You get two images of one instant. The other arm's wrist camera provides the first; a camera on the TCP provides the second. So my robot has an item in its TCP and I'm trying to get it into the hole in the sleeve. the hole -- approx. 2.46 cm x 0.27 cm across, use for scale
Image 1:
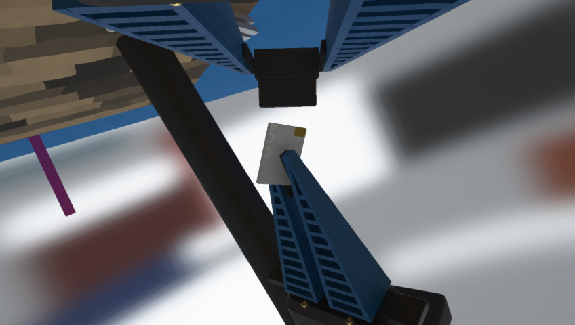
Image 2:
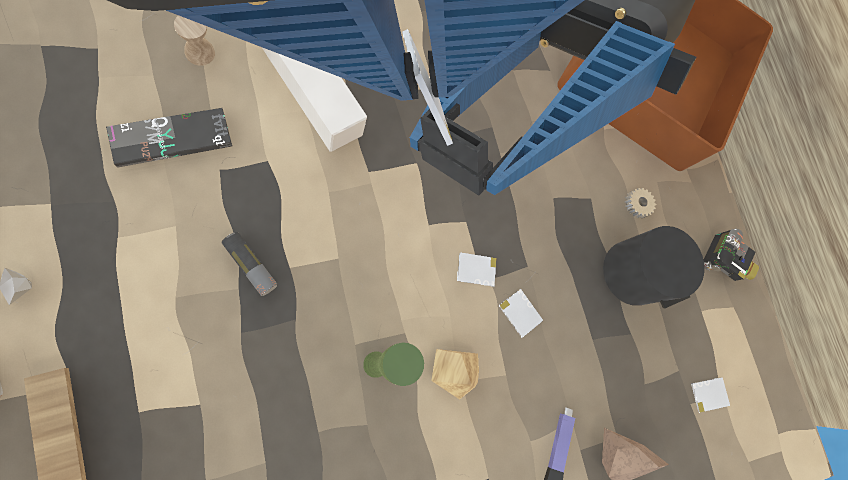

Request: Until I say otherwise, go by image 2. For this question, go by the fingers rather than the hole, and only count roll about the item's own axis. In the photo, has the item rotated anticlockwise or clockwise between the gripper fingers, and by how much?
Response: It has rotated 10° anticlockwise between the fingers.
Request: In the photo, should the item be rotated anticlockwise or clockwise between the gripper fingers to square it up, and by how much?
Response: It should be rotated 10° clockwise between the fingers.
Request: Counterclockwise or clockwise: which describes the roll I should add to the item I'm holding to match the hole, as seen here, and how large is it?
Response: Counterclockwise, 37°.
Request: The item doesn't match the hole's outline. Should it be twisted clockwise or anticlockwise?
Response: anticlockwise
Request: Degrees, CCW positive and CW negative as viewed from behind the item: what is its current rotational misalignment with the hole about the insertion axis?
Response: -37°
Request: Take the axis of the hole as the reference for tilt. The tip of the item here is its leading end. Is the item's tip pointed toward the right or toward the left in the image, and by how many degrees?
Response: Toward the right, 14°
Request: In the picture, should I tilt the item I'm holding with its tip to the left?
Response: Yes
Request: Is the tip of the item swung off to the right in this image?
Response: Yes.
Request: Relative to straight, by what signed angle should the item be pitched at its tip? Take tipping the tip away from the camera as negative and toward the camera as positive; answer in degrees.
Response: -6°
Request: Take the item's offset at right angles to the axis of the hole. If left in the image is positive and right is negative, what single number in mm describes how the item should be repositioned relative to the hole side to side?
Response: -3.4 mm
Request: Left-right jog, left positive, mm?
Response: -3.4 mm
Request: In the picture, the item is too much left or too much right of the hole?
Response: Too much left
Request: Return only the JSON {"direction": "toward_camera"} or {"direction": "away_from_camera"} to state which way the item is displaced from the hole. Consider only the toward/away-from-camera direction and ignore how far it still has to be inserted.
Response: {"direction": "toward_camera"}
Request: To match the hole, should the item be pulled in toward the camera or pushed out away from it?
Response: Pushed out
